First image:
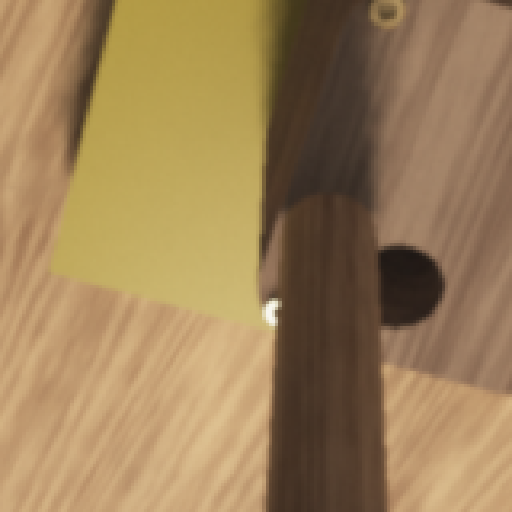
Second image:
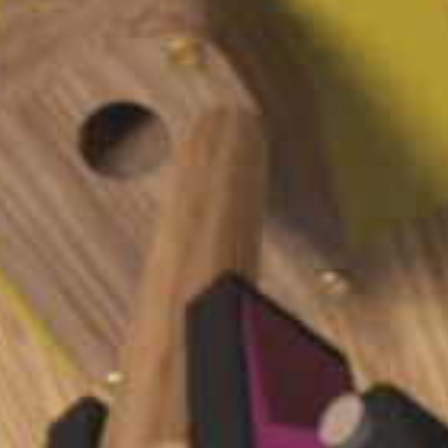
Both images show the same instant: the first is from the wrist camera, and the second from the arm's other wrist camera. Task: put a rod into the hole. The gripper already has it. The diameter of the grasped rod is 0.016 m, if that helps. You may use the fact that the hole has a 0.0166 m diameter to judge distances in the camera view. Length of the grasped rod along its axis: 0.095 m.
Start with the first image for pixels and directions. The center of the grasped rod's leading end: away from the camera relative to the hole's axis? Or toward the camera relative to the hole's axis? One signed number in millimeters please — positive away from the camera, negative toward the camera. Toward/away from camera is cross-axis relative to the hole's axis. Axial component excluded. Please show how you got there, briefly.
The first image: leading end at (328, 232), hole at (396, 287)
The second image: leading end at (222, 148), hole at (124, 142)
Let g be the gap along the axis, d the offset away from the first image's camera, and s the offset to the right in the first image
s ≈ -10.4 mm
In the first image it looks -10.9 mm out along the axis: 0.48 g + 0.87 d + 0.04 s = -10.9
In the second image it looks 0.2 mm out along the axis: 0.51 g - 0.44 d + 0.74 s = 0.2
Solving: g = 3.4 mm, d = -14.0 mm
So: -14.0
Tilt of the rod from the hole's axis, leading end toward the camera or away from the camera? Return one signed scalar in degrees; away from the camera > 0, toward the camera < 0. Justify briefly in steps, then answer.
Leading end at (328, 232)
50 mm back along its center line: (327, 451)
If it were straight, that would be at (340, 400)
The difference has a component of 52.8 px away from the camera
At about 6.27 px/mm, that's 52.8 / 6.27 = 8.4 mm
Its tail end leans asin(8.4 / 50) = 10° that way, so its leading end points toward the camera
So: -10
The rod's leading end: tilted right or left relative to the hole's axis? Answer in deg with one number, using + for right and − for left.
3
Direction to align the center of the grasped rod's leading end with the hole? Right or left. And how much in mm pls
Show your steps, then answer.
Leading end at (328, 232), hole at (396, 287)
Gap along the axis ≈ 3.5 mm
Pushed straight in, it lands at (328, 223)
Its miss has a component of 60.5 px left
Scale that way ≈ 5.83 px/mm
Offset = 60.5 / 5.83 = 10.4 mm
So: right, 10.4 mm
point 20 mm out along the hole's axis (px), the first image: (406, 347)
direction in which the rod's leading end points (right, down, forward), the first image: [0.03, -0.60, 0.80]
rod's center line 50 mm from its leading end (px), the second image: (200, 290)
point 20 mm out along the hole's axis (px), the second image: (121, 204)
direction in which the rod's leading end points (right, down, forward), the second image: [0.11, -0.32, 0.94]
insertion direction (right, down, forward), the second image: [0.00, -0.45, 0.89]
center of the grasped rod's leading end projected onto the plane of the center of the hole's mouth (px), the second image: (221, 138)
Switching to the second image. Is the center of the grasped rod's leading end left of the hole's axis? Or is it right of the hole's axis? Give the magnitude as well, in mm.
right, 17.3 mm
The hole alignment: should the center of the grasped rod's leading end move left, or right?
left
